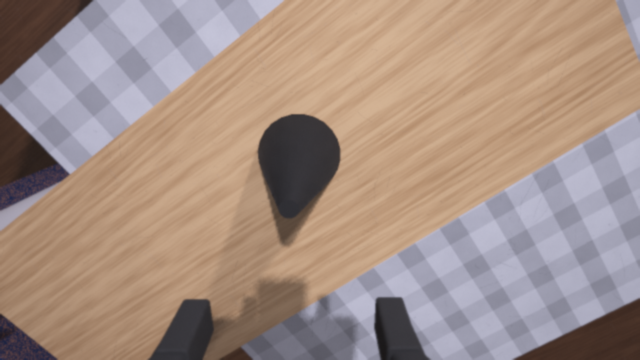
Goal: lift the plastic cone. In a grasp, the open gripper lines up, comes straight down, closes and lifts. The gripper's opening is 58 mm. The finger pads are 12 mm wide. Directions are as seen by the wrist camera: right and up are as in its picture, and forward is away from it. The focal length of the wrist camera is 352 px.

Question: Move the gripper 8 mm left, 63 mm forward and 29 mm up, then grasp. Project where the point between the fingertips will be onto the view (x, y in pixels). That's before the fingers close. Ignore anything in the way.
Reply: (286, 215)

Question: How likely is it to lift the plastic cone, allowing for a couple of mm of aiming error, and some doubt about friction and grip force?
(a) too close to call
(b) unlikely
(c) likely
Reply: b
